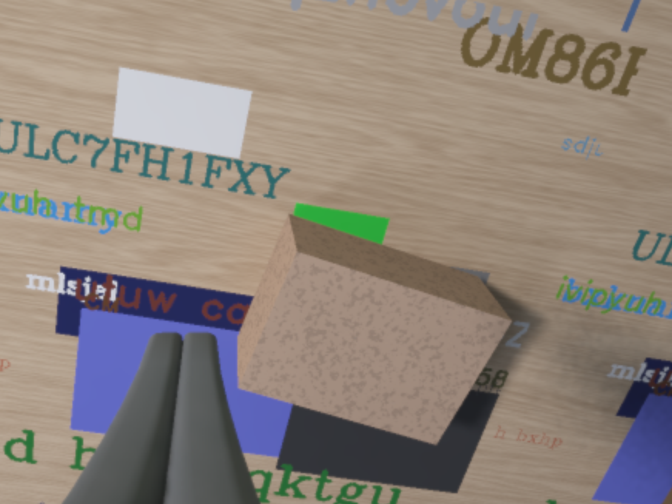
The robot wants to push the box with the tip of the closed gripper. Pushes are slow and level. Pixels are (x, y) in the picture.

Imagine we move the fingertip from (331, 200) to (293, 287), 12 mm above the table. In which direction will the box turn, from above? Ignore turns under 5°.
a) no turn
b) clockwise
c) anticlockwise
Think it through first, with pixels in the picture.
In the picture, it goes mostly down.
The center of mass is at (363, 330). Projected to the push's height, it's at (358, 318).
The push's line passes left of the center of mass.
Pushing down, left of the center of mass, turns it counterclockwise.
Answer: c
